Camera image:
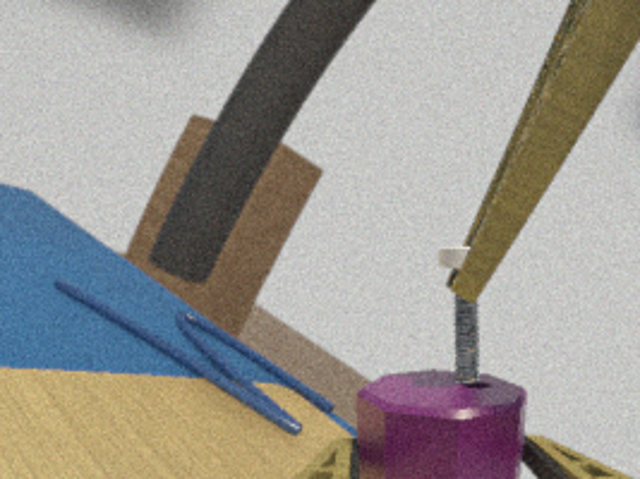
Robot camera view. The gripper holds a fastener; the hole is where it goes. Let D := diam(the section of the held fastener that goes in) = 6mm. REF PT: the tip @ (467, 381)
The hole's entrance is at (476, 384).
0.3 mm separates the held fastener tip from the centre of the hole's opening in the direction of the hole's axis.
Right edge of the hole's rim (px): (491, 385)
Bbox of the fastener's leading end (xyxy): [454, 378, 479, 384]
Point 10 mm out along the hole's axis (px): (478, 341)
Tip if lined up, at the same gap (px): (476, 383)
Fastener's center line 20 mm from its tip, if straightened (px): (469, 294)
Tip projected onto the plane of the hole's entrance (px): (467, 382)
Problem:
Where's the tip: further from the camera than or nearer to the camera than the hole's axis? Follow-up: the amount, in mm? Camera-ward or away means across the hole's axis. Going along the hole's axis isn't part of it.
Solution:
Unclear from this view: somewhere between 0.0 mm and 10.0 mm further. I'd look again from closer, or from another side.
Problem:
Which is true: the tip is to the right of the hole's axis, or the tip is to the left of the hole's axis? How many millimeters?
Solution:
2.3 mm left
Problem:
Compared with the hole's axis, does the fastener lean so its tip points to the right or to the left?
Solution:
Right
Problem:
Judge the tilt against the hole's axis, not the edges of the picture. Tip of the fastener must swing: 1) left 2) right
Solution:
1
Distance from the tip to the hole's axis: 3.2 mm
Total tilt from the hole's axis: 2 degrees
